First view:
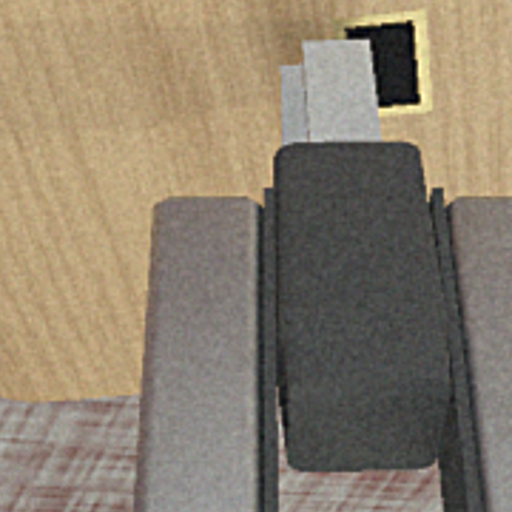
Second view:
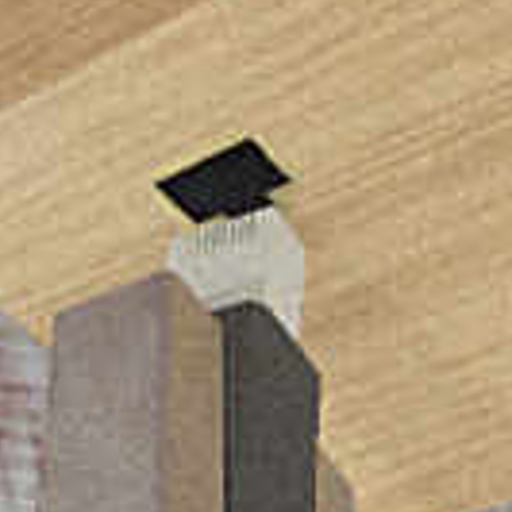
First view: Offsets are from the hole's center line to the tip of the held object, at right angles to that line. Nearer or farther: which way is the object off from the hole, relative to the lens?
Nearer
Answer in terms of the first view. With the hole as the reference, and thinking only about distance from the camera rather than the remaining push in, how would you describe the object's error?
Closer to the camera than the target
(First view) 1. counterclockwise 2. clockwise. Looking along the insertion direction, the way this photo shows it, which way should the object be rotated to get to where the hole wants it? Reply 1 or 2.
1
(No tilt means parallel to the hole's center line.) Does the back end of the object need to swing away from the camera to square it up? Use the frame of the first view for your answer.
No
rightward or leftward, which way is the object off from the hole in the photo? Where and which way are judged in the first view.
leftward
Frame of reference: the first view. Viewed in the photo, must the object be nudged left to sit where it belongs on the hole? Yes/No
No
